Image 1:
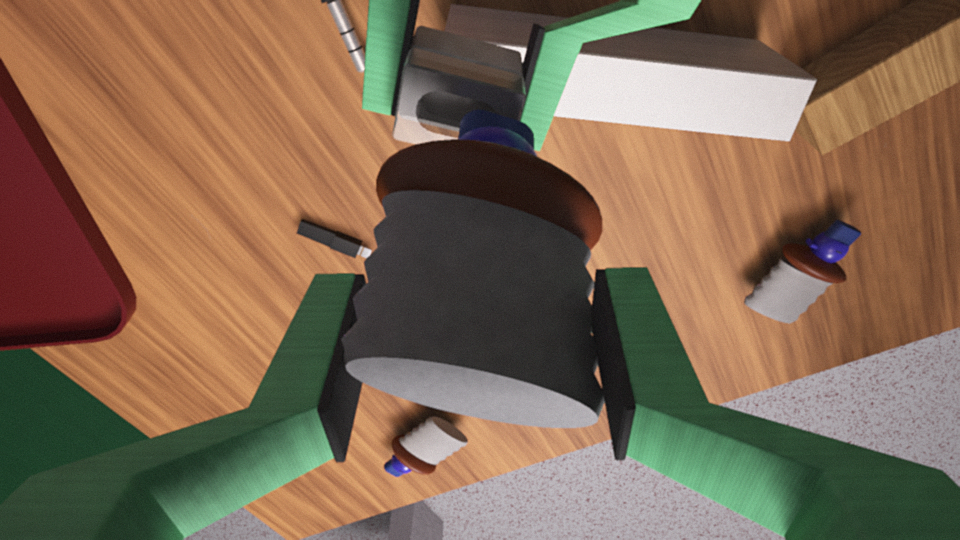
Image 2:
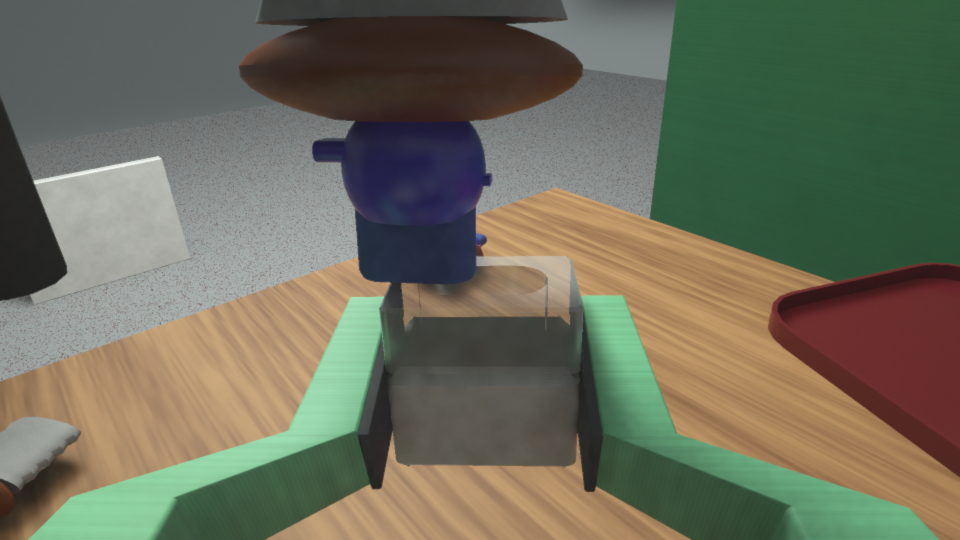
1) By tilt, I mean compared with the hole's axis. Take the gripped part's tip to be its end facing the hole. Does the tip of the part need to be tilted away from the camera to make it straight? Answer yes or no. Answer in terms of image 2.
yes
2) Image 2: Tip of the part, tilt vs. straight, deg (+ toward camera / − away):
6°
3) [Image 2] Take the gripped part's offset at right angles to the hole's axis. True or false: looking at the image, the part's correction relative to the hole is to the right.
True
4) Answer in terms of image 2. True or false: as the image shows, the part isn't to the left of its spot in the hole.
False
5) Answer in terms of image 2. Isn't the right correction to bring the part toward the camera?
Yes
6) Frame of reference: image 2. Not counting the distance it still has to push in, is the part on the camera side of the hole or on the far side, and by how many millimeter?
On the far side, 1 mm.
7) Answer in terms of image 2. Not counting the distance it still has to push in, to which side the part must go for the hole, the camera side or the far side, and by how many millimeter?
To the camera side, 1 mm.
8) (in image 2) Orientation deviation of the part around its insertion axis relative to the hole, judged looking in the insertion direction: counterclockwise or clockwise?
clockwise
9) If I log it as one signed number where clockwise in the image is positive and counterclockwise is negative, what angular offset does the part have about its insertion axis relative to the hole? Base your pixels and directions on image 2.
3°
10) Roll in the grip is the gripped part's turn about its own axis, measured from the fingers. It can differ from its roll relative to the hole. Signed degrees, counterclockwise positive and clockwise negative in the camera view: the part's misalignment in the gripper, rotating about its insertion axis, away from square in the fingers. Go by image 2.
-19°
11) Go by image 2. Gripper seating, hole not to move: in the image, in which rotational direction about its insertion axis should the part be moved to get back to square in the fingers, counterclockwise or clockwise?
Counterclockwise
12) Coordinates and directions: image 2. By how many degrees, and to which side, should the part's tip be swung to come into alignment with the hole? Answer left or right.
2 degrees, right
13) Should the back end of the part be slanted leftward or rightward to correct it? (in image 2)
It should be slanted leftward.
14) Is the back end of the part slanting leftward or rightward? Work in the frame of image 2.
It slants rightward.
